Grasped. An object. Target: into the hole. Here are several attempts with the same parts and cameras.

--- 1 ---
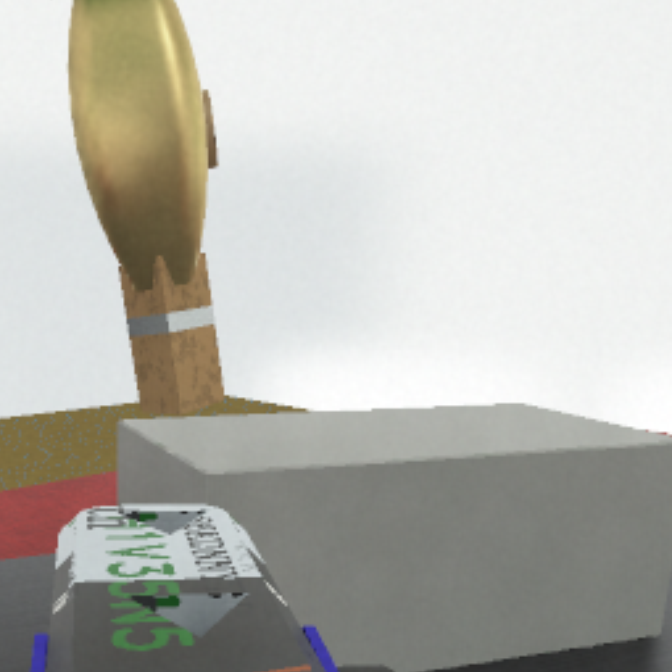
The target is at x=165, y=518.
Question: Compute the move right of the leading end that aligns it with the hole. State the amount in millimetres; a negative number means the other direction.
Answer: -1.8

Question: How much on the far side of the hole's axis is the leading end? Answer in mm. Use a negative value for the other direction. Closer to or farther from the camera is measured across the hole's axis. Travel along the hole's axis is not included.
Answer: 1.4

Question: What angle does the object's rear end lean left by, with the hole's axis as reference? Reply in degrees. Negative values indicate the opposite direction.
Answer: 8.8

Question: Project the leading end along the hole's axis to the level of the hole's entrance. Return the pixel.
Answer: x=181, y=515

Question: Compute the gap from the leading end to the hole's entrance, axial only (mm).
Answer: 11.9 mm

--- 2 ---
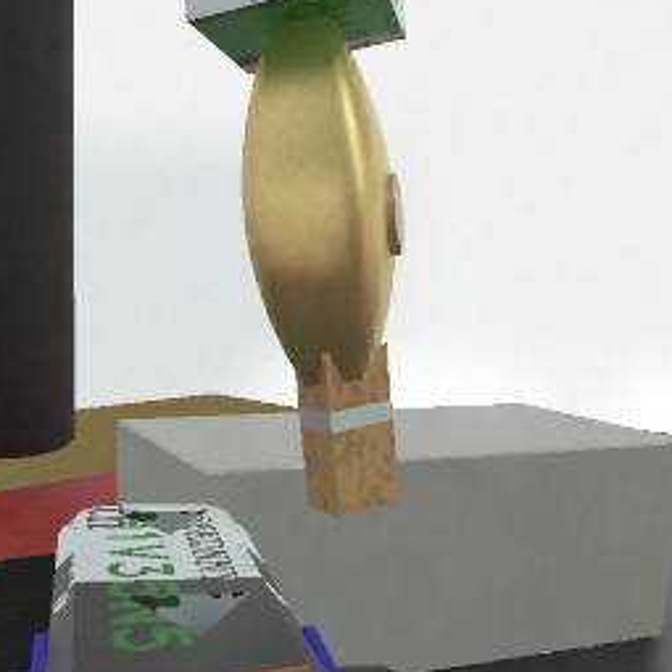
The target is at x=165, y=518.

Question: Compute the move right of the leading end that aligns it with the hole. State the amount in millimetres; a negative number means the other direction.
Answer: -19.2

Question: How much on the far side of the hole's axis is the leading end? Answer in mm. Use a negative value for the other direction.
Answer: -6.4

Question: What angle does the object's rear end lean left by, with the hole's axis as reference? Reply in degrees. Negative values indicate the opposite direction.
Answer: 7.9

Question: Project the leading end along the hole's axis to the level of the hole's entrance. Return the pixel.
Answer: x=347, y=541

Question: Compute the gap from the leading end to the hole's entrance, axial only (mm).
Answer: 3.5 mm

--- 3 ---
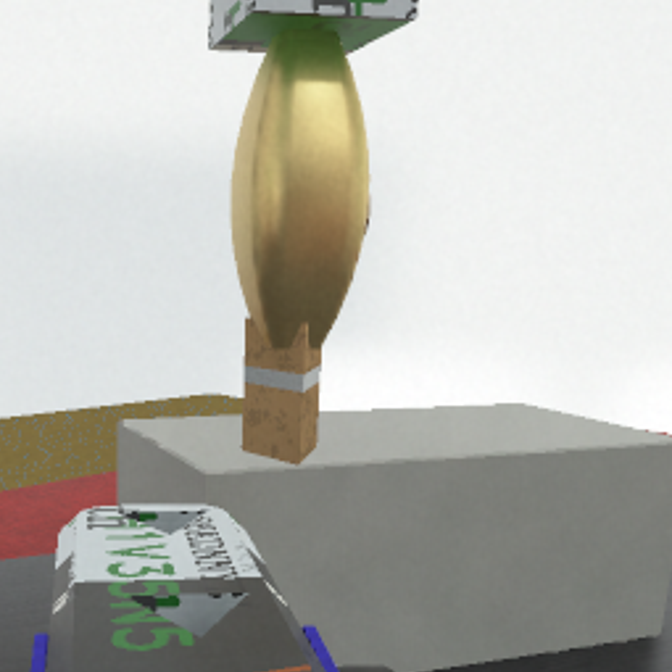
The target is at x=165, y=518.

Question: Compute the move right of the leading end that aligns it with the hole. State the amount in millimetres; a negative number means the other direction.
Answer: -13.5

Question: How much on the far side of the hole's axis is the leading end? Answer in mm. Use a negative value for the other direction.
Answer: 10.7

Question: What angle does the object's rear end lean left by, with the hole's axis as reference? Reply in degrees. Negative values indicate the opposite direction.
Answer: -0.2

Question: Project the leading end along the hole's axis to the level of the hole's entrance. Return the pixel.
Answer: x=284, y=496

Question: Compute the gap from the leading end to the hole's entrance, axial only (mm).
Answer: 5.1 mm

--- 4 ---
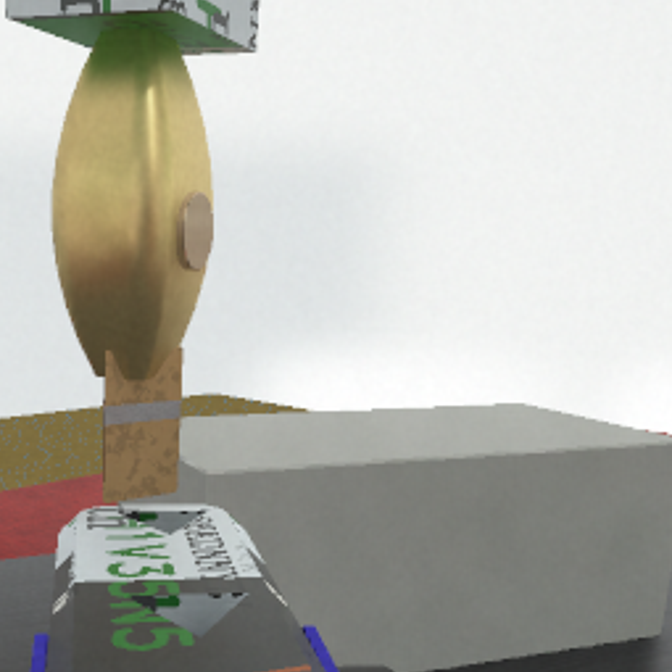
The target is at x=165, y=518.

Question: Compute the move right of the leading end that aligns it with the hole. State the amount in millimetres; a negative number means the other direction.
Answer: 4.1

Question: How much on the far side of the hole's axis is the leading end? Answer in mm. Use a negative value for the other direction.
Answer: 0.4

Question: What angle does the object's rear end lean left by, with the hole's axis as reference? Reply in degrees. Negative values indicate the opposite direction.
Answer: -1.9

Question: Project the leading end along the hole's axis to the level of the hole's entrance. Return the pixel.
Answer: x=127, y=517

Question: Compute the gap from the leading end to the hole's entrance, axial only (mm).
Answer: 2.9 mm

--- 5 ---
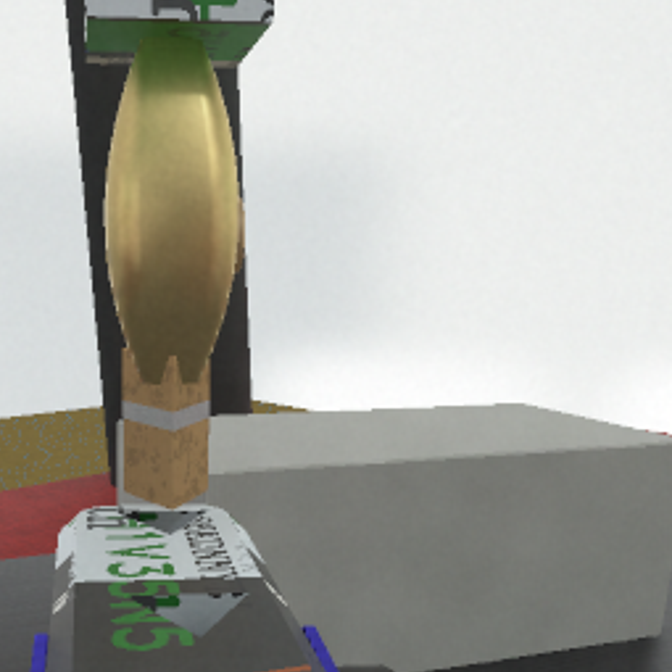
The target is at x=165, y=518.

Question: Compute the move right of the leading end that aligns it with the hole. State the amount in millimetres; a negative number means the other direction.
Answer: -0.3

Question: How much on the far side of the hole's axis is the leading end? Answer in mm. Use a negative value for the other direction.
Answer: -0.2

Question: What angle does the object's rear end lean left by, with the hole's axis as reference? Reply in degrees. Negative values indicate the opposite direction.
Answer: 0.0

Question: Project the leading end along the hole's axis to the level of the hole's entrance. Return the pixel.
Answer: x=168, y=519

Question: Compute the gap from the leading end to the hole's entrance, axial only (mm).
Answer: 2.4 mm

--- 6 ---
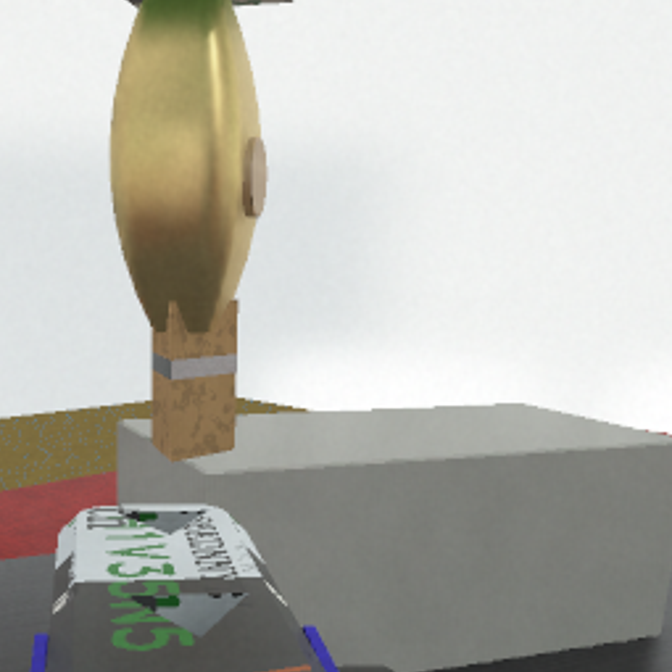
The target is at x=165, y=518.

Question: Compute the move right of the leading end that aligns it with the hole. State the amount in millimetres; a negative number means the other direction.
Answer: -2.2

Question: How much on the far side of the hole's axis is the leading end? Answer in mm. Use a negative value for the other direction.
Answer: -0.9

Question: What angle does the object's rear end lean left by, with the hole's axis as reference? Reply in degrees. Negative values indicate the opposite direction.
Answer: 0.0

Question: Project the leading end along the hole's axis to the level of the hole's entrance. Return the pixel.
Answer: x=185, y=521

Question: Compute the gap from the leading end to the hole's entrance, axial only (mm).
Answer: 7.6 mm

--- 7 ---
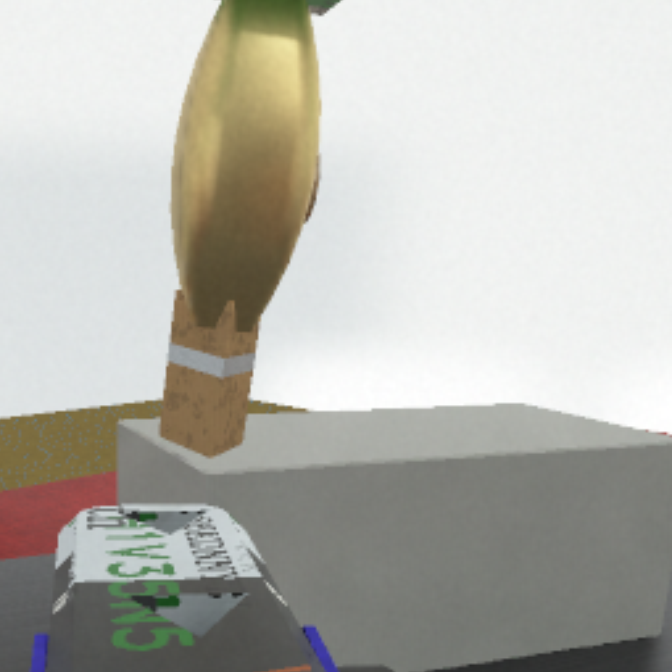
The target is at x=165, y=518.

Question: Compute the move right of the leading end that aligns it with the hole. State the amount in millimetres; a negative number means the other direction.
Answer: -4.1

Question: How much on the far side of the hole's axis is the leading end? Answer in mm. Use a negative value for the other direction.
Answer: 0.1

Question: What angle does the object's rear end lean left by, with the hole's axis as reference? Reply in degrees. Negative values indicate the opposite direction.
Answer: -6.6

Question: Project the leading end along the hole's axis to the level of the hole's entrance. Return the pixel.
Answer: x=202, y=518

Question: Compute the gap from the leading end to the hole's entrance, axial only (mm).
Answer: 8.1 mm

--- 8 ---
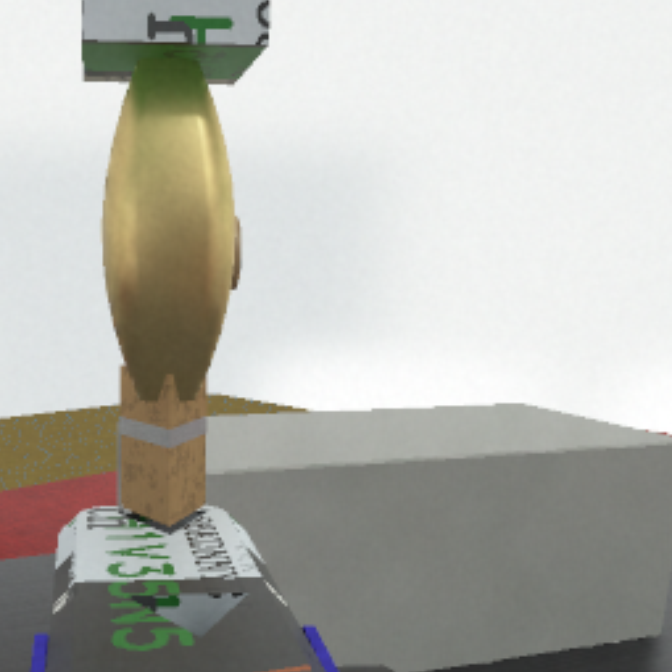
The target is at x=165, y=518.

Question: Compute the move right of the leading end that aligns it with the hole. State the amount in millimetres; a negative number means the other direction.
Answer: 0.0

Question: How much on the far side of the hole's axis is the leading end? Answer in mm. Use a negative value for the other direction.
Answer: 0.0

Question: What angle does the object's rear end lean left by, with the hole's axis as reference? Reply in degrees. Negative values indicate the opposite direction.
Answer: 0.0

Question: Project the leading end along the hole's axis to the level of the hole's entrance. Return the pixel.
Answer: x=165, y=518

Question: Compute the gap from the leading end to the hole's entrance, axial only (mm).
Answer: 0.6 mm
